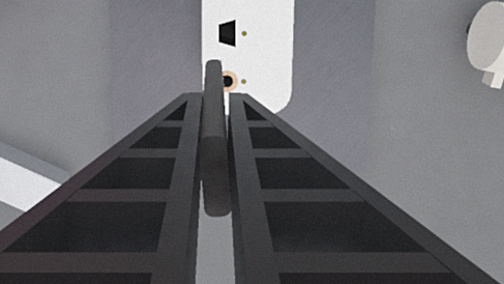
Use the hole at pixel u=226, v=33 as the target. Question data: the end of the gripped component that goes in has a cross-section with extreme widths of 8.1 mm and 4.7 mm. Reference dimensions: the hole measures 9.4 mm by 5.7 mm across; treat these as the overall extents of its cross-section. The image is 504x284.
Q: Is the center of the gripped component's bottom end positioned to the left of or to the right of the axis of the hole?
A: Left

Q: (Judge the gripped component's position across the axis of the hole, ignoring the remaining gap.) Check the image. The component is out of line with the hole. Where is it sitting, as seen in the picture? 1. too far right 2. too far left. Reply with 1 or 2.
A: 2

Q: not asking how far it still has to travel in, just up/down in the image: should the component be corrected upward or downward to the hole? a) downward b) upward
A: b

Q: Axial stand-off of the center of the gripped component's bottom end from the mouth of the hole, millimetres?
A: Hard to tell from nearly end-on: probably 0 to 15 mm. A look from the side would settle it.
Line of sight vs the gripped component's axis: 16 degrees
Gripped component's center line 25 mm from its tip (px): (215, 98)
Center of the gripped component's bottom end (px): (215, 71)
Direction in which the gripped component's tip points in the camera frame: [0.00, -0.17, 0.98]

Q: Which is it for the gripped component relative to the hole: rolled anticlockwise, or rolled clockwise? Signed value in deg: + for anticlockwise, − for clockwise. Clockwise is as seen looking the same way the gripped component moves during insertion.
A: 5

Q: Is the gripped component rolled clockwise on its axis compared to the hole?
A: No
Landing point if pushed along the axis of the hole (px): (215, 62)
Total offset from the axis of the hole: 10.8 mm
